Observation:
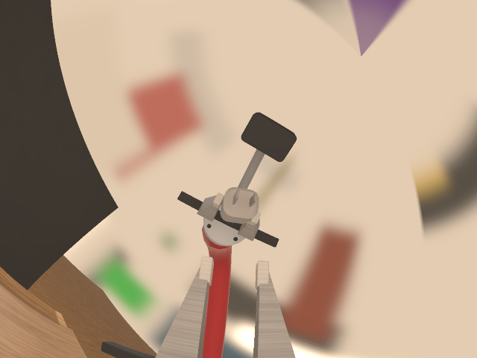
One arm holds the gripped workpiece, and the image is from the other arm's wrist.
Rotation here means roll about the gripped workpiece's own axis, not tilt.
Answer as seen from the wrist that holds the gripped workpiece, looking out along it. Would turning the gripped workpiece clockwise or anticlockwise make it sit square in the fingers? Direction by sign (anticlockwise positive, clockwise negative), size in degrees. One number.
18
